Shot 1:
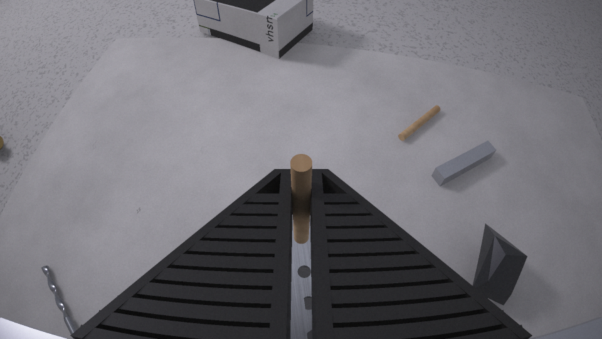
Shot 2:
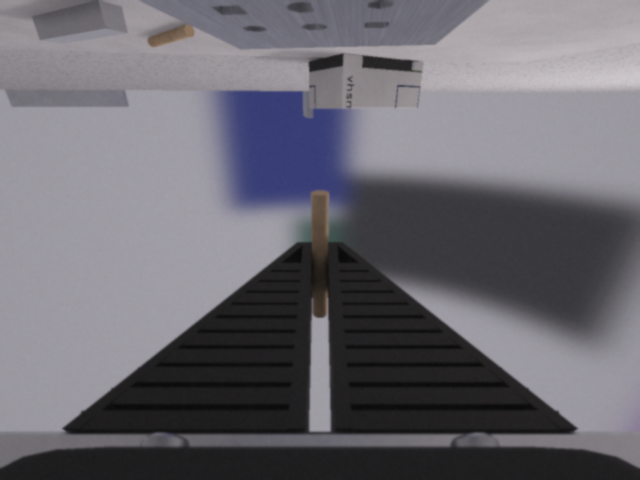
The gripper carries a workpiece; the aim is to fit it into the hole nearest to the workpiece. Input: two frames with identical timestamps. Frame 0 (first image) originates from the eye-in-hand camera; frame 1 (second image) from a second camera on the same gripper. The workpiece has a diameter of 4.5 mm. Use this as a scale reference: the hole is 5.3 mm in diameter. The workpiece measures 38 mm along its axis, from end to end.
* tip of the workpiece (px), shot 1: [301, 237]
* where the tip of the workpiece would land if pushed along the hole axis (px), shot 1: [301, 271]
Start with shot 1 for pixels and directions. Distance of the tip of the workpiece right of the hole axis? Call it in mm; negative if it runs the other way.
-1
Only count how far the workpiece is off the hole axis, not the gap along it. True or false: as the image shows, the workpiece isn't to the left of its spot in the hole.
False
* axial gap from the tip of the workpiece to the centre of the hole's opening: 35 mm
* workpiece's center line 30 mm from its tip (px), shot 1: [301, 184]
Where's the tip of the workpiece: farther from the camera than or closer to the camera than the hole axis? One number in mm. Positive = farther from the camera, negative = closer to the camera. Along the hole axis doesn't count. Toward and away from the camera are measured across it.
0
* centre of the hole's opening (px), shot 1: [304, 271]
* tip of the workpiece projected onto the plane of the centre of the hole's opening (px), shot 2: [319, 27]
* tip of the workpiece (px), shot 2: [319, 192]
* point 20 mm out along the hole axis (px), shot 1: [304, 254]
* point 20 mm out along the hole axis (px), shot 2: [315, 131]
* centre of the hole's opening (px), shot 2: [314, 27]
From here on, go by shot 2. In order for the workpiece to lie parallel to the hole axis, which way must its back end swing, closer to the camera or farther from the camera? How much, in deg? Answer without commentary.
0°
